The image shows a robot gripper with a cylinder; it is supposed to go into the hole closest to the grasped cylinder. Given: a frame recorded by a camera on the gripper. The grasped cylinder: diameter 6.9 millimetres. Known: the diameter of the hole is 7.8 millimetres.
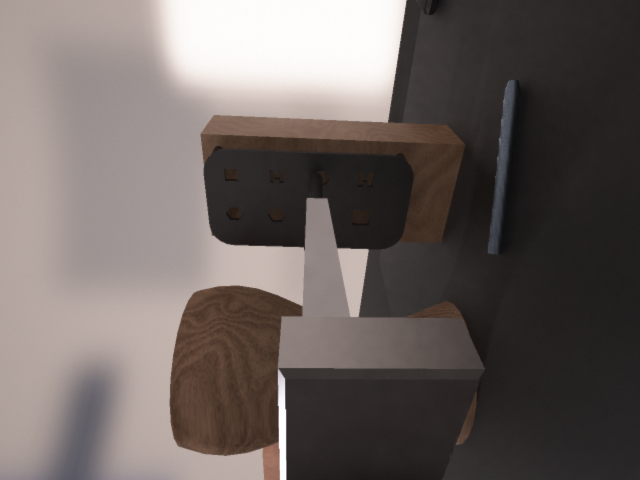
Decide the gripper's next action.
Move the cylinder 2.9 mm right. Then guide it straight in.
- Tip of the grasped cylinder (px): [315, 179]
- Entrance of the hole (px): [321, 178]
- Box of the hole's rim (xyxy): [313, 170, 329, 185]
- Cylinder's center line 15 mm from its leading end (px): [315, 192]
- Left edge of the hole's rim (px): [313, 178]
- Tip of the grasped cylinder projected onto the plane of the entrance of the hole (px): [315, 178]
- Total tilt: 1 degree
